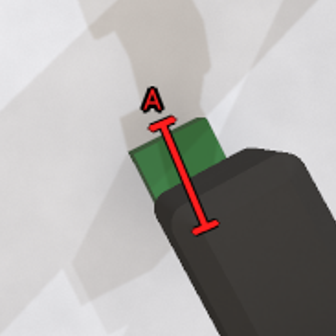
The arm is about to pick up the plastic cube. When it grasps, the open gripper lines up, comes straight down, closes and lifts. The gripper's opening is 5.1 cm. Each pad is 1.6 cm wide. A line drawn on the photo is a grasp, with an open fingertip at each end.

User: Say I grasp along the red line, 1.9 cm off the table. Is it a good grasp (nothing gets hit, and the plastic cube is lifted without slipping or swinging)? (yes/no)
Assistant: yes
